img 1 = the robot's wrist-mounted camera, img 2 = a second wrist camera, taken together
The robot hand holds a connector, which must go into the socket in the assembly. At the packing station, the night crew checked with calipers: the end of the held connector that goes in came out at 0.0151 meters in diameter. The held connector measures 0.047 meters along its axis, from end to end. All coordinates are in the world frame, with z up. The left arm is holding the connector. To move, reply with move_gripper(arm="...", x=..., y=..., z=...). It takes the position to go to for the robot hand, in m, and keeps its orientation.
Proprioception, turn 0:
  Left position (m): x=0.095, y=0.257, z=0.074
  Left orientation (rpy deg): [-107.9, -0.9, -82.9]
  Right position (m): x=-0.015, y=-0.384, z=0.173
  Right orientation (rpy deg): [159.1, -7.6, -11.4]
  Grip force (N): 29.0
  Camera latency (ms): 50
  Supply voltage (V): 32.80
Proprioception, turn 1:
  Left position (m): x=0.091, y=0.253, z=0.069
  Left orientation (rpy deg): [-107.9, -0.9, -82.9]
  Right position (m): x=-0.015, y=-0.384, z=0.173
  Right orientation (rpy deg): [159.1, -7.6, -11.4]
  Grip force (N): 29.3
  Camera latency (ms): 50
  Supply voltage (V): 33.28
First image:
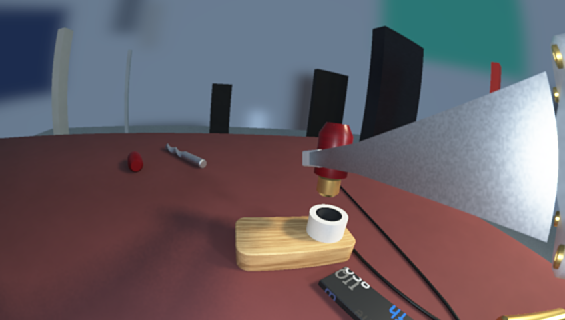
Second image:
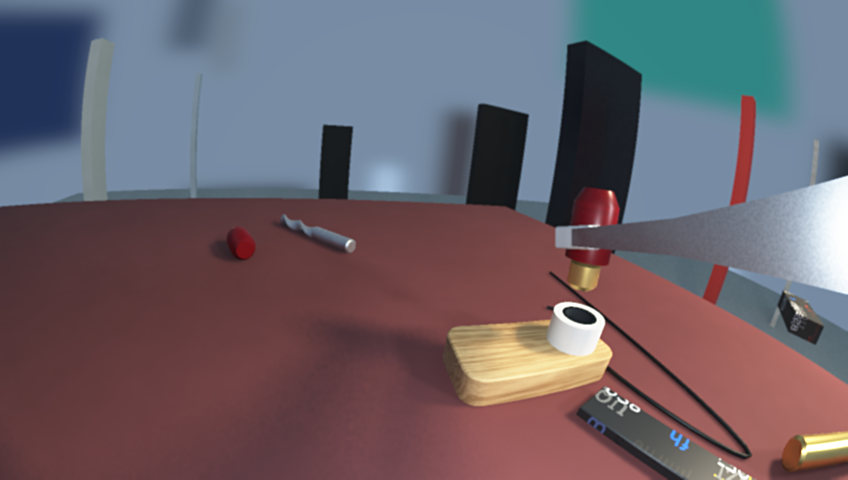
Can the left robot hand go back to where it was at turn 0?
move_gripper(arm="left", x=0.095, y=0.257, z=0.074)
